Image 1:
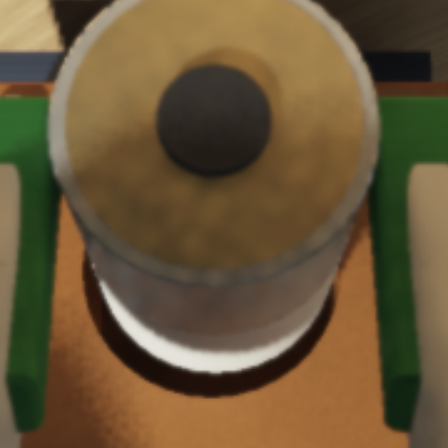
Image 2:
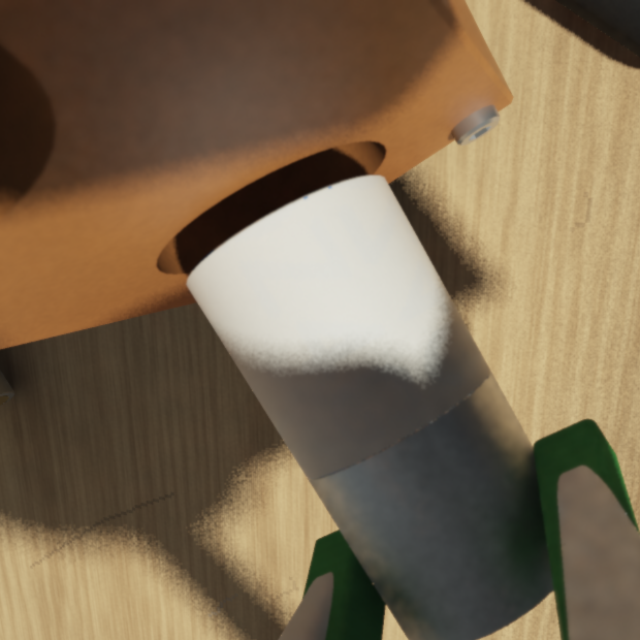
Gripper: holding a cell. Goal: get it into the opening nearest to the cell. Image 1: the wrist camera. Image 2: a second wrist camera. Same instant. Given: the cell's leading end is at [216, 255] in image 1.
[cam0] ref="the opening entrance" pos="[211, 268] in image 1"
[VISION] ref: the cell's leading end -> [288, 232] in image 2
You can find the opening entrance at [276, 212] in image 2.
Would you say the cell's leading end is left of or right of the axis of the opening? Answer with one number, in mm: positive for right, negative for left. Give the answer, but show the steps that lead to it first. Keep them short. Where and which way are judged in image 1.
Leading end at [216, 255], opening at [211, 268]
Gap along the axis ≈ 2.3 mm
Pushed straight in, it lands at [216, 259]
Its miss has a component of 4.6 px right
Scale that way ≈ 8.94 px/mm
Offset = 4.6 / 8.94 = 0.5 mm
Answer: +0.5
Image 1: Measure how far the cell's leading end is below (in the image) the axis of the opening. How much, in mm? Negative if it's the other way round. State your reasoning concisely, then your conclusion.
Leading end at [216, 255], opening at [211, 268]
Gap along the axis ≈ 2.3 mm
Pushed straight in, it lands at [216, 259]
Its miss has a component of 9.2 px up in the image
Scale that way ≈ 8.76 px/mm
Offset = 9.2 / 8.76 = 1.1 mm
Answer: -1.1
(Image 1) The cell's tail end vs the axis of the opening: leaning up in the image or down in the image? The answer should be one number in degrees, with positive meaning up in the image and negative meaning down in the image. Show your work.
Leading end at [216, 255]
50 mm back along its center line: [214, 122]
If it were straight, that would be at [215, 123]
The difference has a component of 0.2 px up in the image
At about 12.27 px/mm, that's 0.2 / 12.27 = 0.0 mm
Its tail end leans asin(0.0 / 50) = 0° that way
Answer: 0
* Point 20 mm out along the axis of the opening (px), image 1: [210, 228]
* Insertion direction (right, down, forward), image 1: [0.00, 0.24, 0.97]
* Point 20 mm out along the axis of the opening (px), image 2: [365, 363]
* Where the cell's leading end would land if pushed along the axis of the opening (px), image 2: [277, 214]
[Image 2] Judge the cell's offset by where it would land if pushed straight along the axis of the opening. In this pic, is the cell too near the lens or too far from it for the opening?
Too far
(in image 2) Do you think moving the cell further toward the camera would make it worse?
No
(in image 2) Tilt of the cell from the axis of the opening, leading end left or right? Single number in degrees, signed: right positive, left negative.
0
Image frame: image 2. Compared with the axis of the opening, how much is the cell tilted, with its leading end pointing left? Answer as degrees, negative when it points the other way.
0
